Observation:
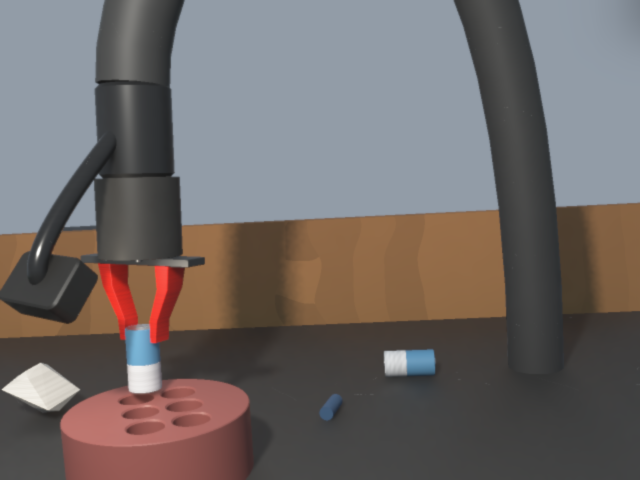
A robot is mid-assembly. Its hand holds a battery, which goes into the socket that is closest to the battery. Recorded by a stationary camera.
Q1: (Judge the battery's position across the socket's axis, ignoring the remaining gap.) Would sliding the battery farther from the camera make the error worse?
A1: Yes
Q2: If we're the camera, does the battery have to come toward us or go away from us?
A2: toward us
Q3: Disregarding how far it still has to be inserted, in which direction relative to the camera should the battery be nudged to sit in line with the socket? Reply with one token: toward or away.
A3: toward
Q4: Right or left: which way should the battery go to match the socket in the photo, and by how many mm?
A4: Left, 7 mm
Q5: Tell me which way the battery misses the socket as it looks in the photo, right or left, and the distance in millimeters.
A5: Right, 7 millimeters
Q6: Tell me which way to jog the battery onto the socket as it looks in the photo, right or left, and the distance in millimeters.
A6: Left, 7 millimeters
